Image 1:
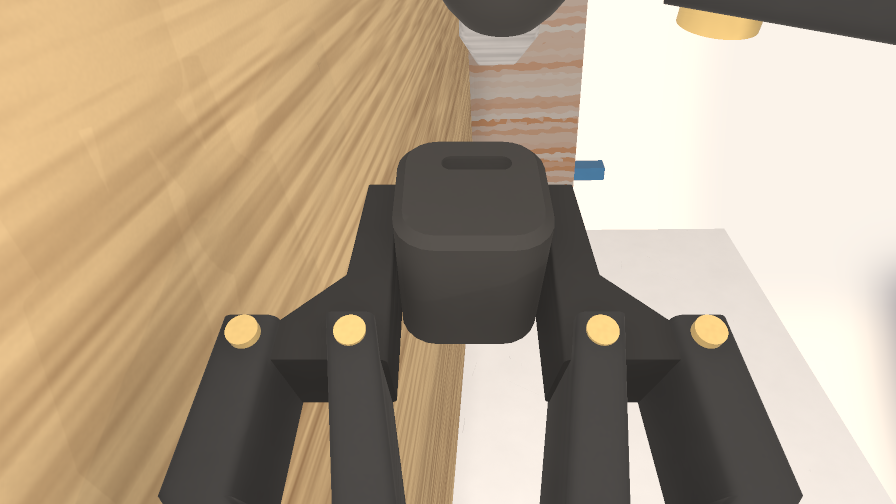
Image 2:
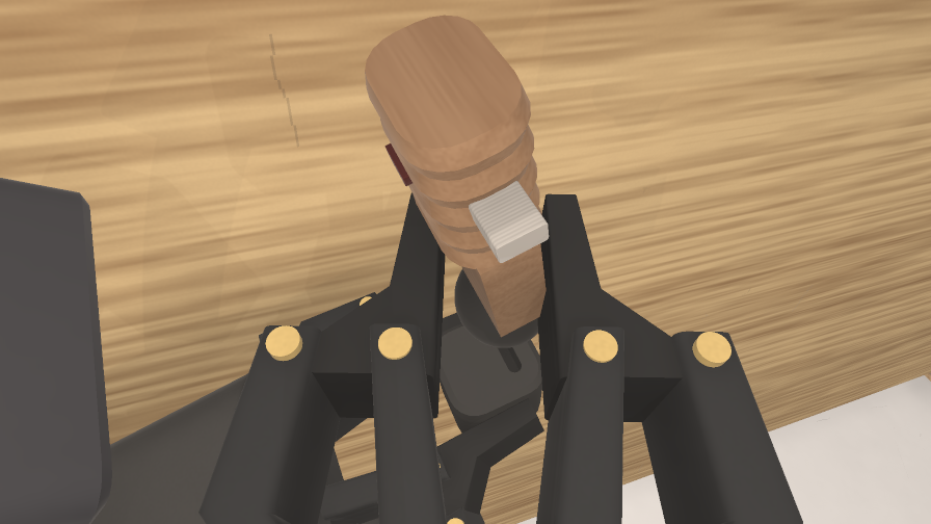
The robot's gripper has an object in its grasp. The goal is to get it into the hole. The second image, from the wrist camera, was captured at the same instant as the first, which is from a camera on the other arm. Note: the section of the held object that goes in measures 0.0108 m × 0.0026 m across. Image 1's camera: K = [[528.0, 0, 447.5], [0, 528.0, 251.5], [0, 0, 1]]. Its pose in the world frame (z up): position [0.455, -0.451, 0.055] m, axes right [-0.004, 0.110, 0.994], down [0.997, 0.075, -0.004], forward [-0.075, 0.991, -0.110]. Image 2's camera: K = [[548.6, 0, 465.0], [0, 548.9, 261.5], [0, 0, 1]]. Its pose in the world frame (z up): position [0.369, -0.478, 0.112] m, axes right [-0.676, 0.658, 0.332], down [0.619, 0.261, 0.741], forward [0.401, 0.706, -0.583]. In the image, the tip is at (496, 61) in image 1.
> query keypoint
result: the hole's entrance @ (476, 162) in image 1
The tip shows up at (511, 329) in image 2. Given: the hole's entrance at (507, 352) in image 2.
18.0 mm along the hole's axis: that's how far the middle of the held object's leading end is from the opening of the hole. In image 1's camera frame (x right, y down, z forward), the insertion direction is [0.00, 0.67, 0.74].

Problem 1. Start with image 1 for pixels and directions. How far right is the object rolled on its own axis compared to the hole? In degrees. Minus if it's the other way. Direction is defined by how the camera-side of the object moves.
1
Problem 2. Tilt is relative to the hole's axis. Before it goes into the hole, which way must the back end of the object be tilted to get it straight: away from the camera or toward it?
The back end must be tilted 7° away from the camera.
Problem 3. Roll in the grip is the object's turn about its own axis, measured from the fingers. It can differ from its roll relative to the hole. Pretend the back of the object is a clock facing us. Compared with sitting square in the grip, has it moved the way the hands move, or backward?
It has moved backward, 26°.
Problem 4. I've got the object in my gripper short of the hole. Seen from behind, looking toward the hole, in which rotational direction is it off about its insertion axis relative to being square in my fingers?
Counter-clockwise
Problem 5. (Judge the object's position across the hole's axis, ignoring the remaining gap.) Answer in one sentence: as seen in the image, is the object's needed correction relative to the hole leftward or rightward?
Its needed correction is leftward.
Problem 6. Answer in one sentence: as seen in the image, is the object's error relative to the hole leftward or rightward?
Its error is rightward.
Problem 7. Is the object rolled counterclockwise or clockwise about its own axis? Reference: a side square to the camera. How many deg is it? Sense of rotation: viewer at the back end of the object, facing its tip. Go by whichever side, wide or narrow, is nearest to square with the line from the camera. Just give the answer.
counterclockwise, 7 deg
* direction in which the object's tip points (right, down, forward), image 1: [0.01, 0.58, 0.81]
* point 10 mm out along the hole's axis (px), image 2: (507, 336)
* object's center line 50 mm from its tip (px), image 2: (476, 206)
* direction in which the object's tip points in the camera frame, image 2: [0.18, 0.48, 0.86]
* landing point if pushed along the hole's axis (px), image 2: (511, 359)
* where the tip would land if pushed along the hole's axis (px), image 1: (489, 162)
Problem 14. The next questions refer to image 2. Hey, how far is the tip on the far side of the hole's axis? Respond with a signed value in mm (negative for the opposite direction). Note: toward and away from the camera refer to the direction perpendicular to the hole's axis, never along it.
-2
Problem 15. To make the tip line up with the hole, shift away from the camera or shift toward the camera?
away
